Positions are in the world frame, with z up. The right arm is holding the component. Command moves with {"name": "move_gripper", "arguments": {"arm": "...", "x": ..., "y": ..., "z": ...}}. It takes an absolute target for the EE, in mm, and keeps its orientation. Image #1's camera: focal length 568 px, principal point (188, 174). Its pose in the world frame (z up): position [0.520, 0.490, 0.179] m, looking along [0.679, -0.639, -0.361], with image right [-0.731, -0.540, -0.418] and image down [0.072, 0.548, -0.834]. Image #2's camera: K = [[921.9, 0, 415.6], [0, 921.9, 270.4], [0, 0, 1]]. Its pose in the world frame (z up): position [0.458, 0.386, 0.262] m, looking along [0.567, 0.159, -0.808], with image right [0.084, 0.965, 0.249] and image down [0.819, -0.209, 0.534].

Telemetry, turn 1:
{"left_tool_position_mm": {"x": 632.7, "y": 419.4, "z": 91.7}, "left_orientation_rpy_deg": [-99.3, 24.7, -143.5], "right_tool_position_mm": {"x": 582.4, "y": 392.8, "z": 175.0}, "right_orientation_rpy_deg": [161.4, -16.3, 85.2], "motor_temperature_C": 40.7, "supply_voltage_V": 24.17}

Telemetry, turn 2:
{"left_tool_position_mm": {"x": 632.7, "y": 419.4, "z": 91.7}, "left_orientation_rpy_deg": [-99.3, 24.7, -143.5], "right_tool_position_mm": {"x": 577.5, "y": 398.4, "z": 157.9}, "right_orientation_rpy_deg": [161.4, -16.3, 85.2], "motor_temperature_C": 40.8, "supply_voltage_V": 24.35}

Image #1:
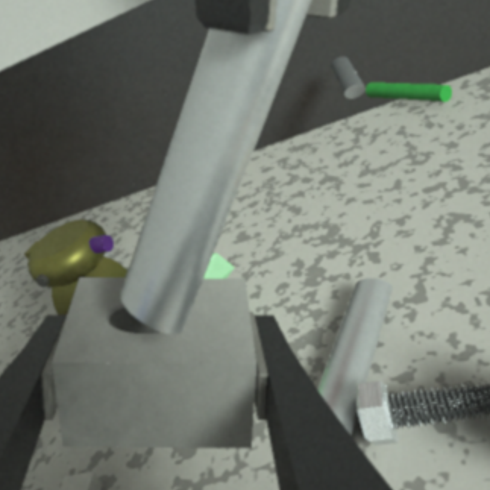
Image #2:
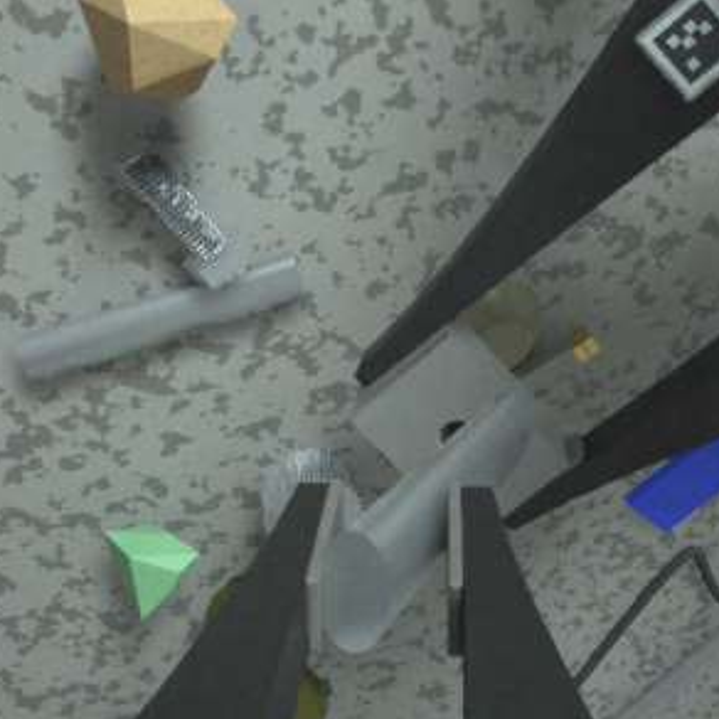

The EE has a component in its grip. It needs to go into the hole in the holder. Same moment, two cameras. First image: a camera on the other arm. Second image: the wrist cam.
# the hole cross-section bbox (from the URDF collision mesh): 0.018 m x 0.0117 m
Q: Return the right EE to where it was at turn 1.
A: {"name": "move_gripper", "arguments": {"arm": "right", "x": 582.4, "y": 392.8, "z": 175.0}}
